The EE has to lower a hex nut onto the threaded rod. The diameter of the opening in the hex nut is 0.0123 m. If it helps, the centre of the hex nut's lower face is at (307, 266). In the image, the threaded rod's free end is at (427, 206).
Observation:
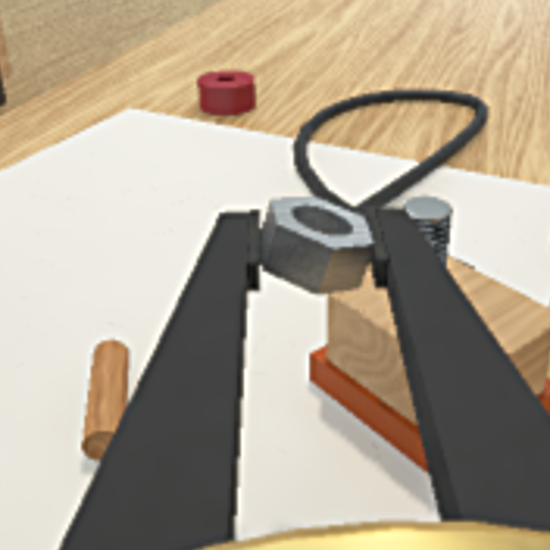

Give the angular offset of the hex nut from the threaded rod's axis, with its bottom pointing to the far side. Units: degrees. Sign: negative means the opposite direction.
-7
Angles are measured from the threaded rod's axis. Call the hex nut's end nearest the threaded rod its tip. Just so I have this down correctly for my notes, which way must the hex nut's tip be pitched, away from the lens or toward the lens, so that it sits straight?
Away
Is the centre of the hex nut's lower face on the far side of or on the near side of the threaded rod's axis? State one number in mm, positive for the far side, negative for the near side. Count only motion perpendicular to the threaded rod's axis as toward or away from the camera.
-33.8
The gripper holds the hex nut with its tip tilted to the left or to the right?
The tip is tilted to the left.
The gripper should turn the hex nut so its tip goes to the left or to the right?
So the tip goes to the right.
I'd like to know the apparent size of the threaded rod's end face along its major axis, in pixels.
50 px
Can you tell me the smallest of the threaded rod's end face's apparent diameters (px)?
22 px
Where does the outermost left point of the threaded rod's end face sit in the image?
(403, 205)
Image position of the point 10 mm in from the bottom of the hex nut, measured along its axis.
(322, 221)
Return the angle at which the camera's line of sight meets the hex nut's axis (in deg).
64°
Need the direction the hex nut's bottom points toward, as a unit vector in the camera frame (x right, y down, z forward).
[-0.28, 0.87, 0.40]
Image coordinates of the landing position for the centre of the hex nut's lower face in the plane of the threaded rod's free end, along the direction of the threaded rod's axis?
(307, 280)
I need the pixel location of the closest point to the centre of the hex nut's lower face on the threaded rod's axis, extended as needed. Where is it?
(429, 194)
